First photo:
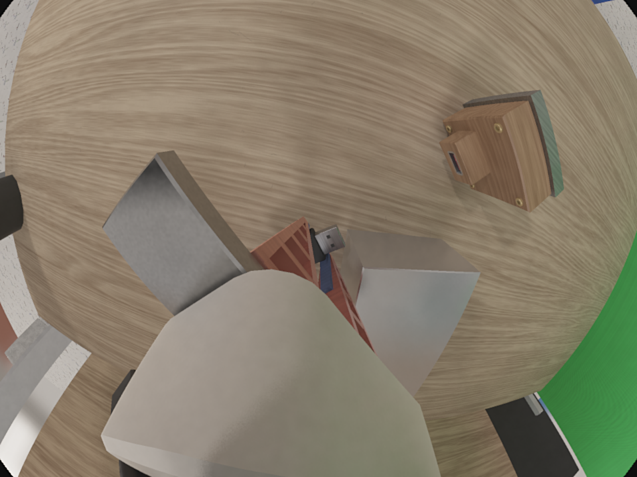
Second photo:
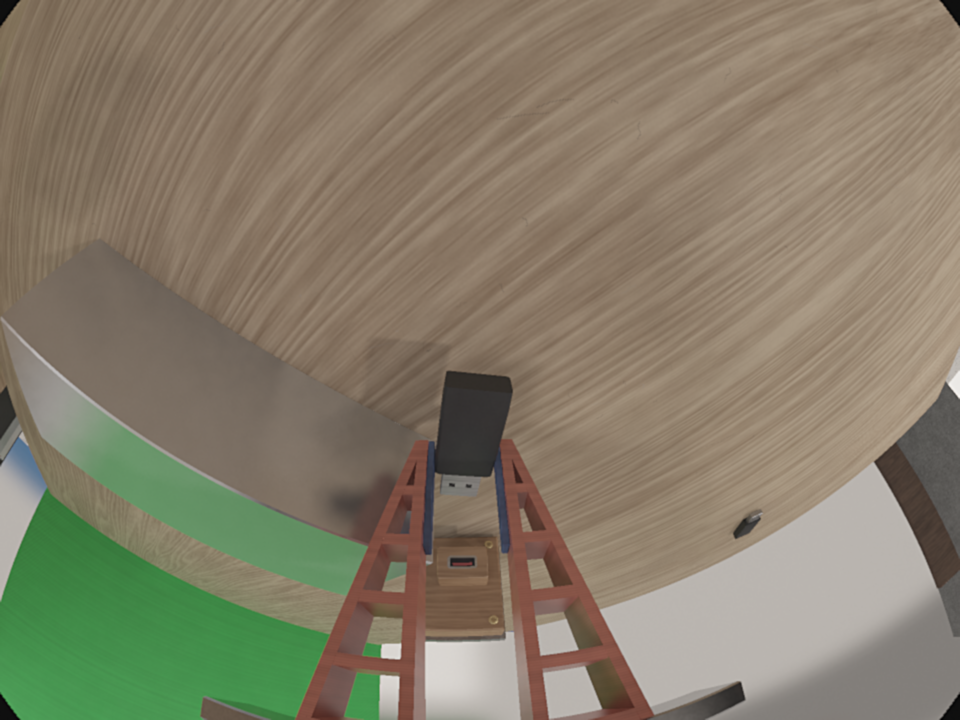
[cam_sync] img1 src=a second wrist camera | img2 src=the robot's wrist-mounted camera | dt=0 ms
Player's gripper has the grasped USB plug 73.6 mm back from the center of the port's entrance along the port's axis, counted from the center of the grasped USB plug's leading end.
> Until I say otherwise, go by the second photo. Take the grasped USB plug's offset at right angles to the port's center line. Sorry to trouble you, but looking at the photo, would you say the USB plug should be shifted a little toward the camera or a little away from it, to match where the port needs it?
away

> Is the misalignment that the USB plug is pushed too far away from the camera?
No

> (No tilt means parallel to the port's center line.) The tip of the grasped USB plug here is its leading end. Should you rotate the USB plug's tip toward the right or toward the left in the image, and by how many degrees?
Toward the right, 8°

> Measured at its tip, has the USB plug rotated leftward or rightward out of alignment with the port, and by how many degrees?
Leftward, 8°

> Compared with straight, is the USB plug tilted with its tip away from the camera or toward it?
It's tilted with its tip toward the camera.

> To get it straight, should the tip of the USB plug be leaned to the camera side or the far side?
Lean it 7° to the far side.
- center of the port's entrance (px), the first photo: (455, 163)
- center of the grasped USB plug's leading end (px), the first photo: (340, 235)
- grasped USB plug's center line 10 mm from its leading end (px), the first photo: (323, 242)
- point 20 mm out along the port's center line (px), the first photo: (427, 180)
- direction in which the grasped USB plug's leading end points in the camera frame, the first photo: [0.90, -0.36, -0.24]
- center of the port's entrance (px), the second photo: (462, 561)
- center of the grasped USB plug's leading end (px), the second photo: (458, 490)
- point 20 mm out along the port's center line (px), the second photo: (461, 547)
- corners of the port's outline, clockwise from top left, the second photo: (449, 557), (474, 557), (475, 566), (449, 566)
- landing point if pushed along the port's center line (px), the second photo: (462, 563)
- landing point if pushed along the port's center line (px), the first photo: (456, 163)

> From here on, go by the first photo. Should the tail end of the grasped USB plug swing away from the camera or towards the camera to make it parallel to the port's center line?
towards
